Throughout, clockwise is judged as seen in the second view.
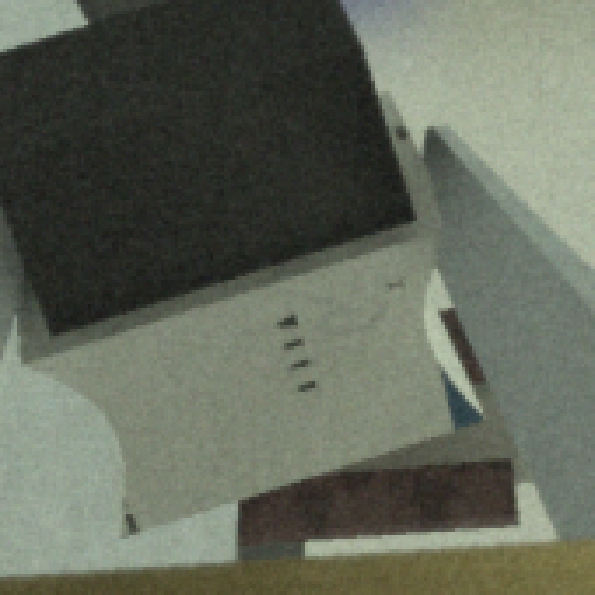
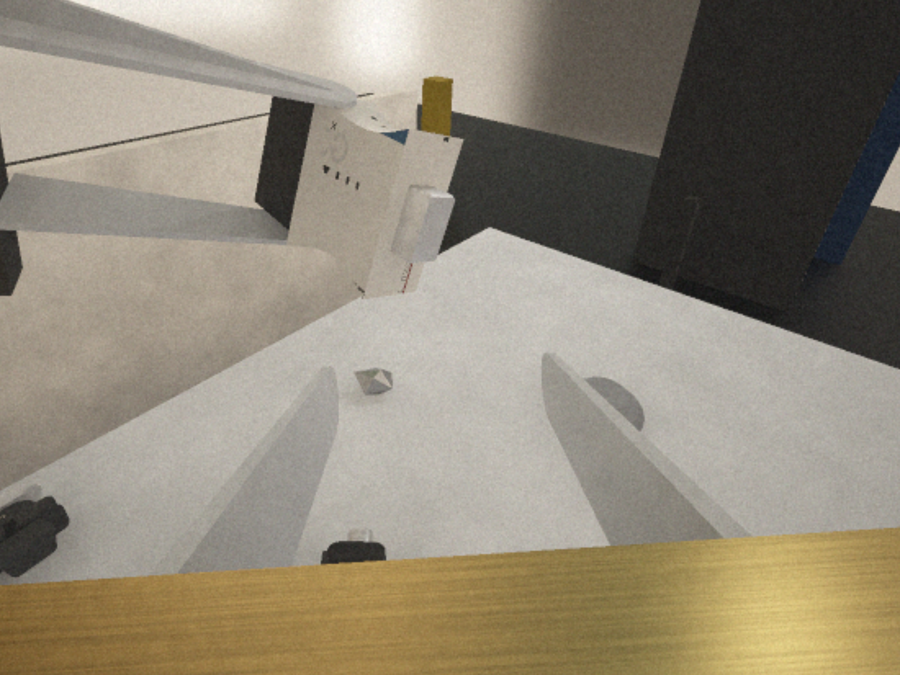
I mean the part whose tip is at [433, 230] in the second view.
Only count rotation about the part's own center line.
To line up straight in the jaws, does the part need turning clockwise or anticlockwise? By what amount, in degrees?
9 deg anticlockwise
